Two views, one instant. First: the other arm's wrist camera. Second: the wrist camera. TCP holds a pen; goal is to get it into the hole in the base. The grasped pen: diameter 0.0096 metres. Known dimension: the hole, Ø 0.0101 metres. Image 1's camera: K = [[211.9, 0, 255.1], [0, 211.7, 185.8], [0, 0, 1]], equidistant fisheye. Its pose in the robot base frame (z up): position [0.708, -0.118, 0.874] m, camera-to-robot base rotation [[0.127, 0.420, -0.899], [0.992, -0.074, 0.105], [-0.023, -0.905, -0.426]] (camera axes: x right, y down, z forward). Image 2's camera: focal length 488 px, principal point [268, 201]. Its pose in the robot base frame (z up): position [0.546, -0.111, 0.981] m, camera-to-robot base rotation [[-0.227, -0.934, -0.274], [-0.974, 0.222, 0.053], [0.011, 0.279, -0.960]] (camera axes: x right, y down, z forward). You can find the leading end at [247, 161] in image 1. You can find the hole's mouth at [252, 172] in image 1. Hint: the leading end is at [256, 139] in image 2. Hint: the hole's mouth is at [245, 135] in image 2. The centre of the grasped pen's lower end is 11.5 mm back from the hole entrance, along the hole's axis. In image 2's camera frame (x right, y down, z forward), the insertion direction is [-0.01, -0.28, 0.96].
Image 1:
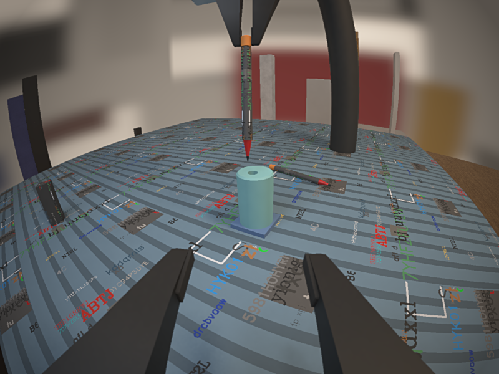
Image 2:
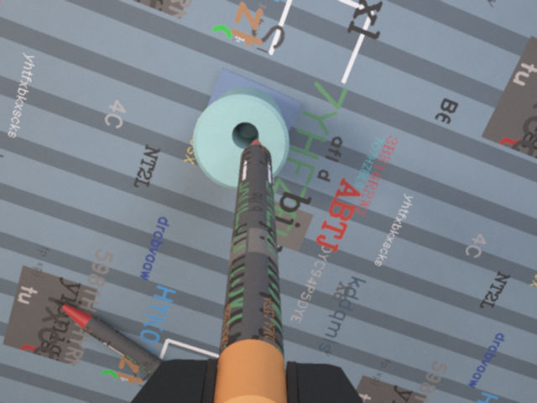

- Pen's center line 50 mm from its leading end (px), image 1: [246, 107]
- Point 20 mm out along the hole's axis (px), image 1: [252, 152]
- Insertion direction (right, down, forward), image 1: [0.02, 0.90, 0.43]
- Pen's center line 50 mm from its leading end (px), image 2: [255, 197]
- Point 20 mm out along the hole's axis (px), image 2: [243, 144]
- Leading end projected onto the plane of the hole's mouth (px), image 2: [256, 134]
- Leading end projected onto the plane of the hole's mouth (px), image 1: [248, 172]

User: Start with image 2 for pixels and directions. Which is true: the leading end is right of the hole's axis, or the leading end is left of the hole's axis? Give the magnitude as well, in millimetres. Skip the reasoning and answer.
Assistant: Right, 4.3 mm

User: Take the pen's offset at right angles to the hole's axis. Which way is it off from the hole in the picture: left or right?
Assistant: Right

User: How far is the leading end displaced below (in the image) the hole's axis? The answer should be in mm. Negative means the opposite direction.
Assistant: -0.4

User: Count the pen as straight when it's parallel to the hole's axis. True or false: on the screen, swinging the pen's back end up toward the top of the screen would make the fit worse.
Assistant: False

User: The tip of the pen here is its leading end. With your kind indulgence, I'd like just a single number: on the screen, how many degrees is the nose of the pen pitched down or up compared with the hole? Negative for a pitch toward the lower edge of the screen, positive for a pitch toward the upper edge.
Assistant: +8.2°

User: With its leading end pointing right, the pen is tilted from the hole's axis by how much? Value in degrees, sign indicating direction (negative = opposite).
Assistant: -0.2
